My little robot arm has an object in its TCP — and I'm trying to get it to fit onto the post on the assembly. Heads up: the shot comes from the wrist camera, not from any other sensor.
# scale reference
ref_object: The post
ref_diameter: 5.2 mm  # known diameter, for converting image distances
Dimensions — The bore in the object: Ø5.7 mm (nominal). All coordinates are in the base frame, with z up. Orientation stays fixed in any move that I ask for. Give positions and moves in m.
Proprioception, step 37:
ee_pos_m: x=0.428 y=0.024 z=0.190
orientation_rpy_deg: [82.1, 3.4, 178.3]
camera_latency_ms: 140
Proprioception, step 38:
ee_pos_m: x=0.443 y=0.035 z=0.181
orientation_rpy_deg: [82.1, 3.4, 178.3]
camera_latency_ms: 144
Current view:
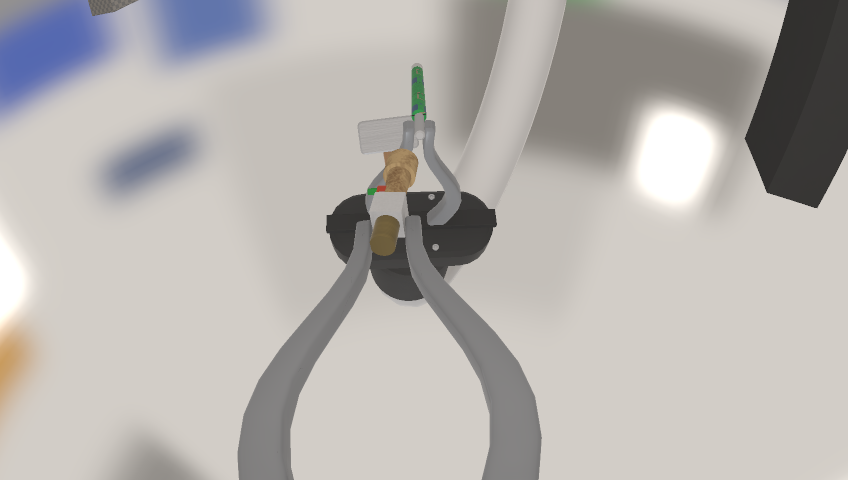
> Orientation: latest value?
[82.1, 3.4, 178.3]
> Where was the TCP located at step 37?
x=0.428 y=0.024 z=0.190
